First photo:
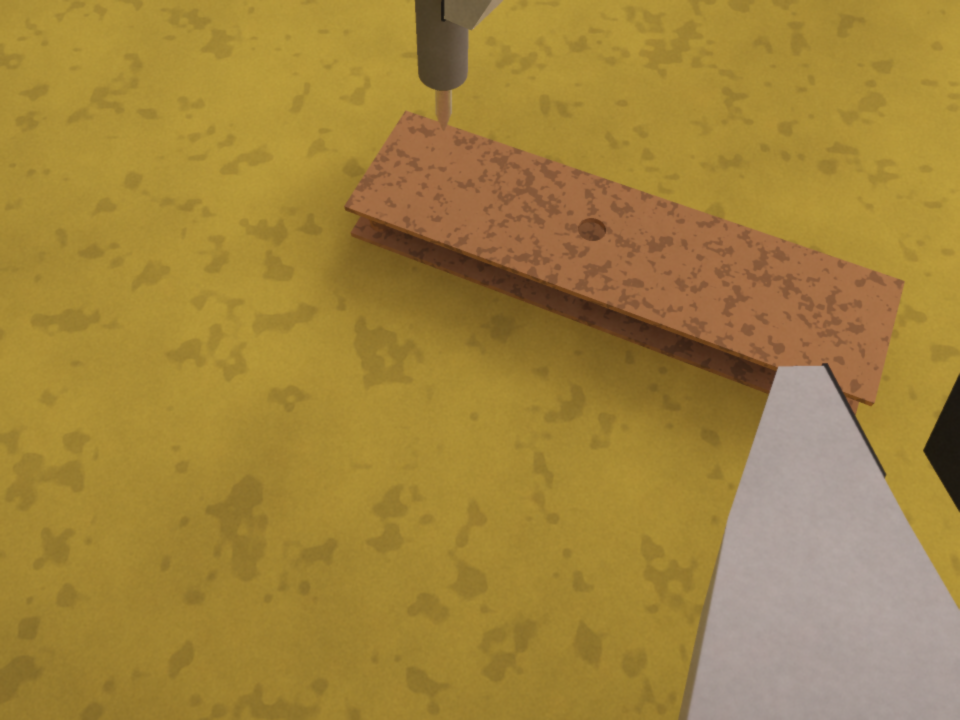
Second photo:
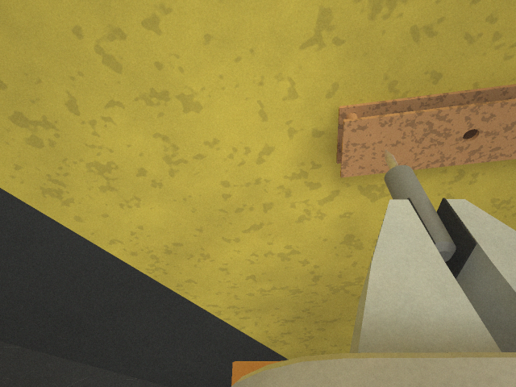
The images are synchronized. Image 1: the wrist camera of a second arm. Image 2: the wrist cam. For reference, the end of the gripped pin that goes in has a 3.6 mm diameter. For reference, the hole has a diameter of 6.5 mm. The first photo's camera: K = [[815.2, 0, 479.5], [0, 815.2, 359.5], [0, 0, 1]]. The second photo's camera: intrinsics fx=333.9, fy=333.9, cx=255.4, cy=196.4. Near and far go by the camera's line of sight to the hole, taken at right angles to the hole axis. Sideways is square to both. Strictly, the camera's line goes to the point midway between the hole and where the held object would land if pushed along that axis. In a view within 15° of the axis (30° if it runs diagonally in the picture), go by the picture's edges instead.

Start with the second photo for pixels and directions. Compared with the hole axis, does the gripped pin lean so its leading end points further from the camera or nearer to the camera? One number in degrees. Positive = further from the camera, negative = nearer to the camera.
2
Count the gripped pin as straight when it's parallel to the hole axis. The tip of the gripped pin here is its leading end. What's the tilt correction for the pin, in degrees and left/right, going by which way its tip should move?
2° right
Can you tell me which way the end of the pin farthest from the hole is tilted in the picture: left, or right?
Right
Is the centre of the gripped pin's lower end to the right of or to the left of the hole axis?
Left
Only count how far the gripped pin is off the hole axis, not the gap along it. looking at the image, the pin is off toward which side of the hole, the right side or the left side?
the left side
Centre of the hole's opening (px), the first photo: (591, 229)
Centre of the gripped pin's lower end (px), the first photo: (443, 130)
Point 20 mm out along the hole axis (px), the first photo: (603, 173)
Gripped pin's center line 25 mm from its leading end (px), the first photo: (442, 42)
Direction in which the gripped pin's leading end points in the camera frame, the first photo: [-0.03, 0.48, 0.88]
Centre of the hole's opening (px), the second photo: (471, 135)
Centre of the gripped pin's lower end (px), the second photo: (385, 149)
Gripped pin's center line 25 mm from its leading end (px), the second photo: (405, 190)
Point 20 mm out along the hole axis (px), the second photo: (493, 165)
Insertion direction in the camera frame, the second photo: [-0.01, -0.72, 0.69]
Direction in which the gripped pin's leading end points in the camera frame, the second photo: [-0.02, -0.69, 0.72]
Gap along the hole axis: 10 mm
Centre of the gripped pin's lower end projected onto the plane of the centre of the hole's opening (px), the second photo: (379, 136)
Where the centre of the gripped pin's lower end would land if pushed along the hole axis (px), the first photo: (445, 157)
